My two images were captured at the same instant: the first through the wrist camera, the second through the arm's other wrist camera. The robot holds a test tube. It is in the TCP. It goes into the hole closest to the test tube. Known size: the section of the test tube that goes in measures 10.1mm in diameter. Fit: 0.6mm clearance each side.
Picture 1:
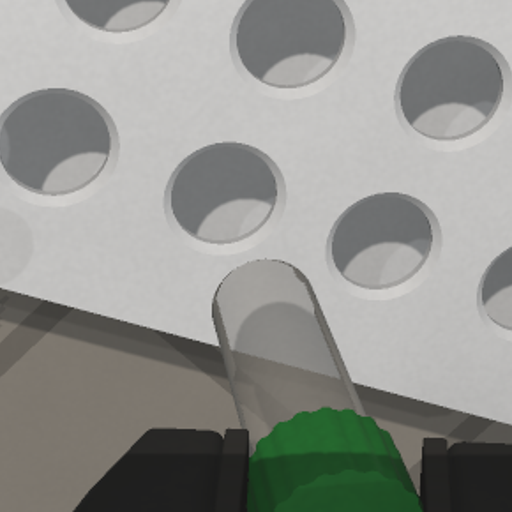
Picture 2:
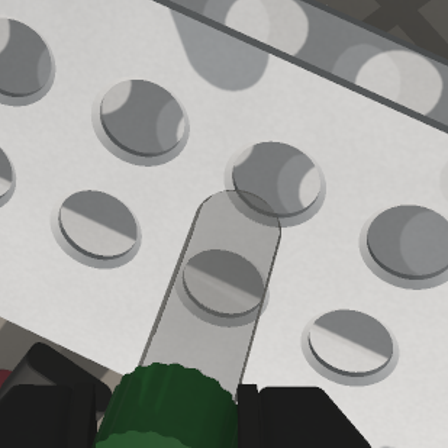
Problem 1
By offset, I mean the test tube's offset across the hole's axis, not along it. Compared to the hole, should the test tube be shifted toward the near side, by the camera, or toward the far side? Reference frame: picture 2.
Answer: Toward the far side, 3 mm.
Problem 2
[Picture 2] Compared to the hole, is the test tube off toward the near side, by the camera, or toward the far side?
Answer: Toward the near side, 3 mm.
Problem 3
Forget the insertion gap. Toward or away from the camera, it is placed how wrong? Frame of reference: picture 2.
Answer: Too much toward the camera
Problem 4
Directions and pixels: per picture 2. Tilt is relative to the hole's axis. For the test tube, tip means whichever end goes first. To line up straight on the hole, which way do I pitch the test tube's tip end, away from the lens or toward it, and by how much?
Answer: Away from the lens, 2°
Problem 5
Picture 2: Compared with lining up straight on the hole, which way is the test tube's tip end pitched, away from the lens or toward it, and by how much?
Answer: Toward the lens, 2°
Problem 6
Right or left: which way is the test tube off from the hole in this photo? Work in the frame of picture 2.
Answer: It's off to the left.
